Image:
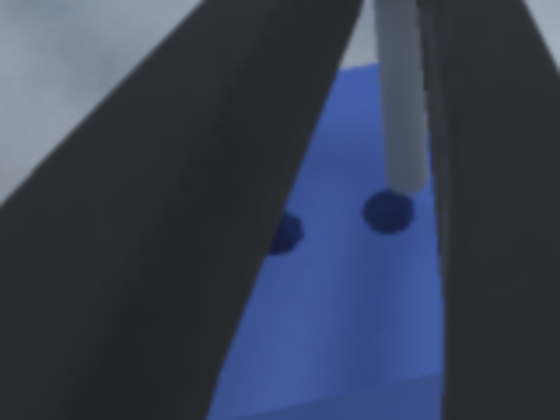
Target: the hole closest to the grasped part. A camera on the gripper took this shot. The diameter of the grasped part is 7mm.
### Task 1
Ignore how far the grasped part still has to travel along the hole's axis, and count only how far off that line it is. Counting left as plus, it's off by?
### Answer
-3.3 mm
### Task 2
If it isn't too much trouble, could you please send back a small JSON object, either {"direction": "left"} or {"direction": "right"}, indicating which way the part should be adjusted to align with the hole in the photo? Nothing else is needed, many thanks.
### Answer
{"direction": "left"}
